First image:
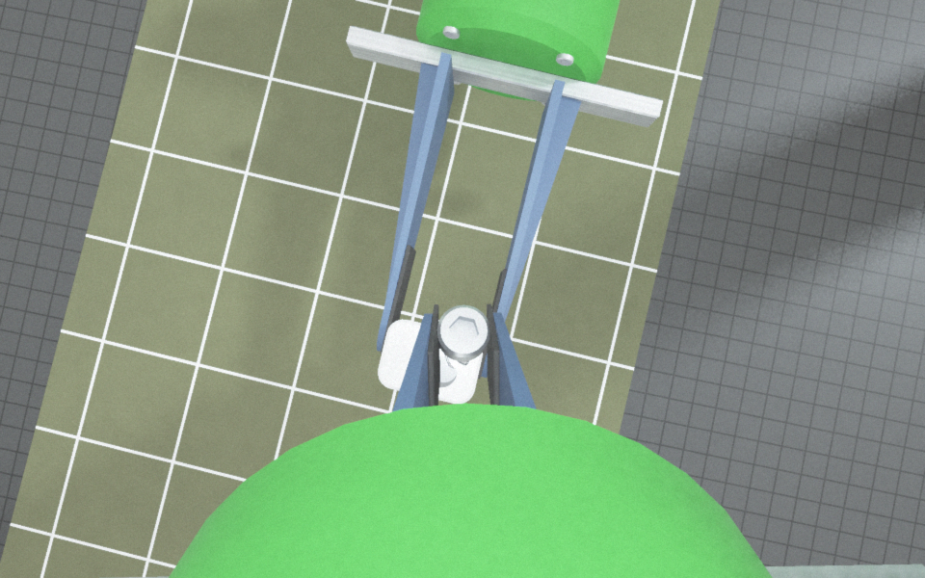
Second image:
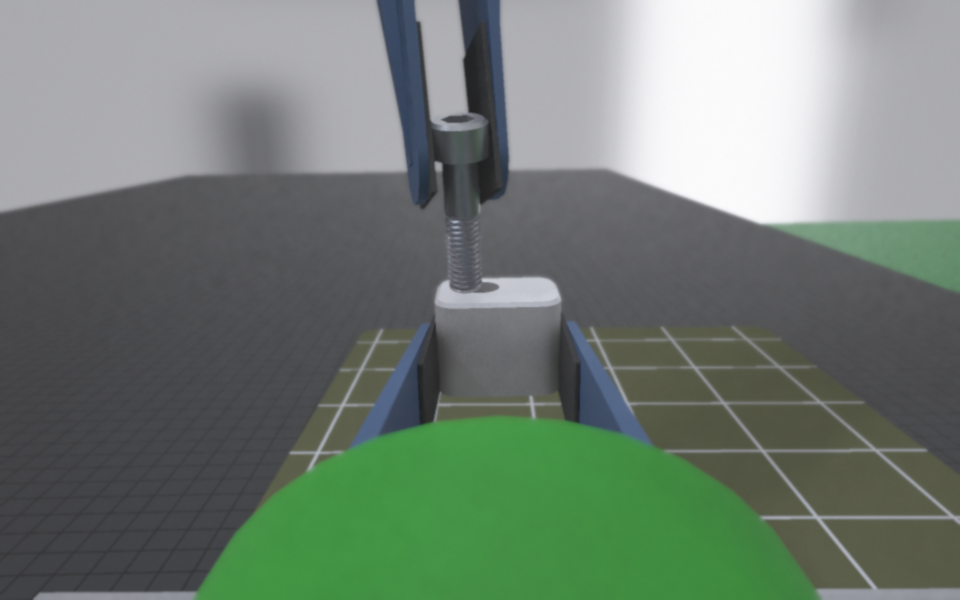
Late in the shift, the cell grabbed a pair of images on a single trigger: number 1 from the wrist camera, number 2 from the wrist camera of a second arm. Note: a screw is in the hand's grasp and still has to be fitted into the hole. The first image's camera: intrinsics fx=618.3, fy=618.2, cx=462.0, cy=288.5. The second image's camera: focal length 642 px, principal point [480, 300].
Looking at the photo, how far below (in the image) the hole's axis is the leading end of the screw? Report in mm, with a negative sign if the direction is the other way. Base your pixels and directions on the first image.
-5

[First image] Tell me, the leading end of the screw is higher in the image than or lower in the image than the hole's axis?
higher

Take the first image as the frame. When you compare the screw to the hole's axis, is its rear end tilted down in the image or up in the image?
up

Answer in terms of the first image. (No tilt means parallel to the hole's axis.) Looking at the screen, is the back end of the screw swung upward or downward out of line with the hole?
upward

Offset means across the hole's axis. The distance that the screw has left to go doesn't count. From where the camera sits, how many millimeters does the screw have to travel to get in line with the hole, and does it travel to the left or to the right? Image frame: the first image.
5 mm, to the left
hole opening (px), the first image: [441, 372]
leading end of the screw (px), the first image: [457, 356]
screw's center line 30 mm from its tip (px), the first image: [462, 337]
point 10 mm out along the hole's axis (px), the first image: [440, 374]
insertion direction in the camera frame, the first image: [0.00, 0.08, 1.00]
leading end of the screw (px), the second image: [465, 285]
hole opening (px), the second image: [480, 287]
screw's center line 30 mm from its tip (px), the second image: [459, 159]
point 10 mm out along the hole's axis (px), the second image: [479, 246]
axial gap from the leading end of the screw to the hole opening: 2 mm
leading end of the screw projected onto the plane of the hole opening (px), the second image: [466, 294]
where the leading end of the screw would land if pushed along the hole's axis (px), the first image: [457, 356]
